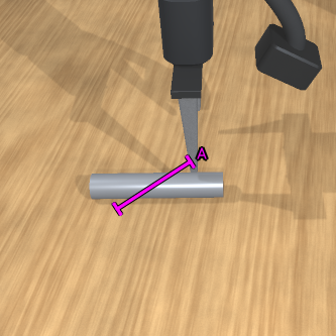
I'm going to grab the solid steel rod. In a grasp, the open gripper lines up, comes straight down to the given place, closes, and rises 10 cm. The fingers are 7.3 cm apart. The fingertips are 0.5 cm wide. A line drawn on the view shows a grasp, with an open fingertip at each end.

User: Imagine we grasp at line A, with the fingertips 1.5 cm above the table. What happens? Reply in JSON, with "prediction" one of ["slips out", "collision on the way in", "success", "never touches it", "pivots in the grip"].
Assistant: {"prediction": "slips out"}
